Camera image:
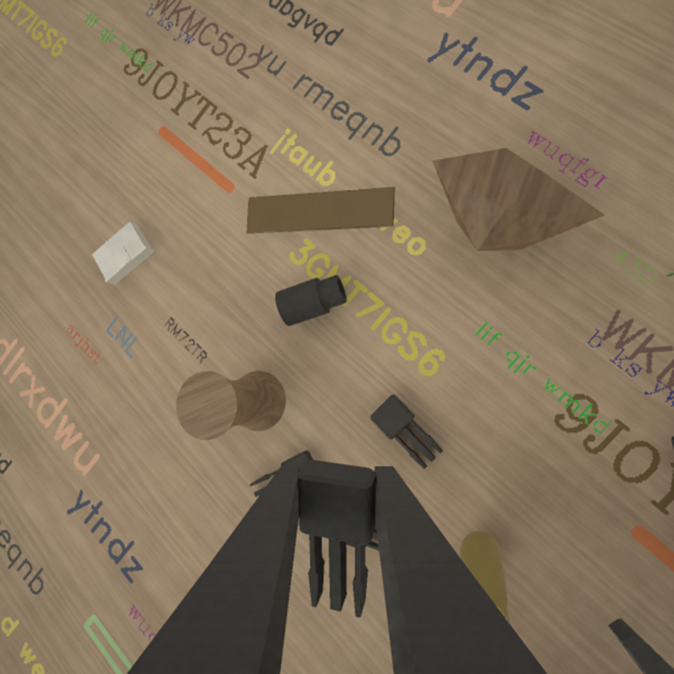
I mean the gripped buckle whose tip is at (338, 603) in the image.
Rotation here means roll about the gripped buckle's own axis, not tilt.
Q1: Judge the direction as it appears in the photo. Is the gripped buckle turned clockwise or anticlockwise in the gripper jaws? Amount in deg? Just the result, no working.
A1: Clockwise, 17 degrees
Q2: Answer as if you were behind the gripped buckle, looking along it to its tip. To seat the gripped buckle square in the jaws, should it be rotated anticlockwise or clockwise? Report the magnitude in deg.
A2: Anticlockwise, 17 degrees
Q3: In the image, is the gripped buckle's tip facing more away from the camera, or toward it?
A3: Away
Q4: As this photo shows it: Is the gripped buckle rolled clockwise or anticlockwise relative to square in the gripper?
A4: Clockwise
